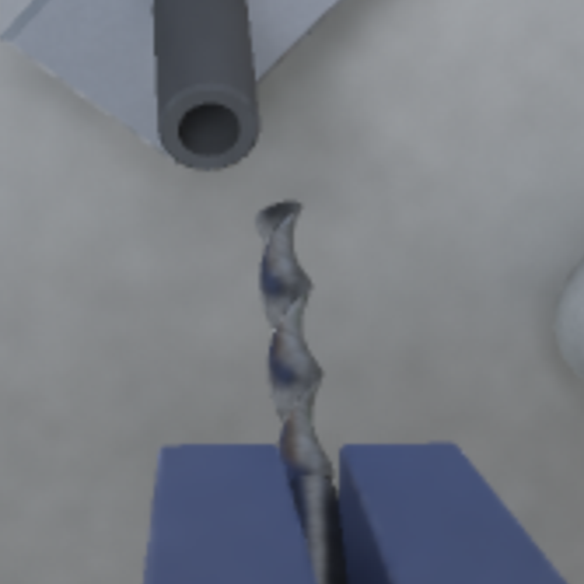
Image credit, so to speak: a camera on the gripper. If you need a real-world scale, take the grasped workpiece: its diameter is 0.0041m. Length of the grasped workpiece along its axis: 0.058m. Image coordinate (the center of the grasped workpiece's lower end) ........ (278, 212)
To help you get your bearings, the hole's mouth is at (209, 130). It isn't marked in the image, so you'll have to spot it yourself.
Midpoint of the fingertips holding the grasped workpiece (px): (308, 527)
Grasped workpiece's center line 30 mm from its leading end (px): (305, 474)
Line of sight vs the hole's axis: 32 degrees
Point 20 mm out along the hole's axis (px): (220, 274)
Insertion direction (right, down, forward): [-0.02, -0.60, 0.80]
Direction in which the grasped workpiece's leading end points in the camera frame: [-0.02, -0.65, 0.76]
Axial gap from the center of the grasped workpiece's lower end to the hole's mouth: 5.9 mm
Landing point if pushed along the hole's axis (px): (273, 172)
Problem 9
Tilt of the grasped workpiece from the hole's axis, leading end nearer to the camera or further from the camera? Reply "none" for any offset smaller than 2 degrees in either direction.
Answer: Nearer
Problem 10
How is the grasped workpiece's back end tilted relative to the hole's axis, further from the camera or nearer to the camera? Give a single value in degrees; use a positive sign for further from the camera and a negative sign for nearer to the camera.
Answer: +3
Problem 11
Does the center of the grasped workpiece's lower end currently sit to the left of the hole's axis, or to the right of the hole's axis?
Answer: Right
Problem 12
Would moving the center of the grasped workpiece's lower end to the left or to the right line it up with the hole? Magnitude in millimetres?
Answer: Left, 4.8 mm
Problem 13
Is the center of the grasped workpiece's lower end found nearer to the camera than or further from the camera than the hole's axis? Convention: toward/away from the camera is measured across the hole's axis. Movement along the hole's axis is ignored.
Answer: Further
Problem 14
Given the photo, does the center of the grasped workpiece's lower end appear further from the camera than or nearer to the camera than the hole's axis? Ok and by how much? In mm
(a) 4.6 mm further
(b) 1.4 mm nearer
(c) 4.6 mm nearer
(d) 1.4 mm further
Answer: a
